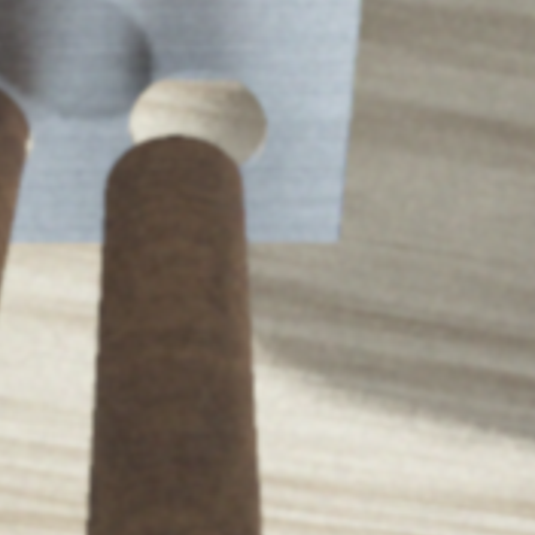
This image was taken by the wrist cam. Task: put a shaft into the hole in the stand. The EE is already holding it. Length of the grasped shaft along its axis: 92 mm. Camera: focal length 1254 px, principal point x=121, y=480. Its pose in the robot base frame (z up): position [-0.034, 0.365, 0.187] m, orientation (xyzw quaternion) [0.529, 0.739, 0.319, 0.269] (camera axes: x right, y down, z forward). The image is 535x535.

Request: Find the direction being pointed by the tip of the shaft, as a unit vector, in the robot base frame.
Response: [-0.02, -0.04, -1.00]
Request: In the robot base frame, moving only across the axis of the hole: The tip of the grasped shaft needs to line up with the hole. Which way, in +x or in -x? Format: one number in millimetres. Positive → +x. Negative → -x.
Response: 0.0
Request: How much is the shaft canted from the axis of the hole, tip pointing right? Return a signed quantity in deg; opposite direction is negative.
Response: -2
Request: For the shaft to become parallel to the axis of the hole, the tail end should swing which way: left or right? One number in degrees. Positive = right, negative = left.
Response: -2
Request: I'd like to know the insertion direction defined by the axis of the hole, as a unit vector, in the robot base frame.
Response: [0.00, 0.00, -1.00]
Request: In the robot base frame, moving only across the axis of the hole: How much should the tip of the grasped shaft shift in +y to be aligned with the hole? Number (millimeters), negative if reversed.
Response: +3.0
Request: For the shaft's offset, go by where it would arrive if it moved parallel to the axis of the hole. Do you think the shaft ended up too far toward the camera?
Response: Yes
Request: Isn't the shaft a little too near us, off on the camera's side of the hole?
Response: Yes
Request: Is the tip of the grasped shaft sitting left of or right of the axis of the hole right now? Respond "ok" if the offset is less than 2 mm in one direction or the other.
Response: Left
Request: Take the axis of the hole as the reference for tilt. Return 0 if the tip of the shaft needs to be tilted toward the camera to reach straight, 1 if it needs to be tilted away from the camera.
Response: 1
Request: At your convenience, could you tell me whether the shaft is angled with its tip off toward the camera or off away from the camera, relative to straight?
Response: Toward
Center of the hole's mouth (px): x=198, y=132
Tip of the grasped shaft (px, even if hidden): x=174, y=182
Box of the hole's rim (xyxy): [129, 70, 267, 188]
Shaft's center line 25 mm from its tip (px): x=174, y=323
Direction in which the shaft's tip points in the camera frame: [0.03, -0.78, 0.63]
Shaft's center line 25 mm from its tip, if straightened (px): x=166, y=317
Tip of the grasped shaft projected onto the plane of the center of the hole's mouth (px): x=177, y=125
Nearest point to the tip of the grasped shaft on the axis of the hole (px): x=196, y=189
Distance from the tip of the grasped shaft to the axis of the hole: 3.0 mm
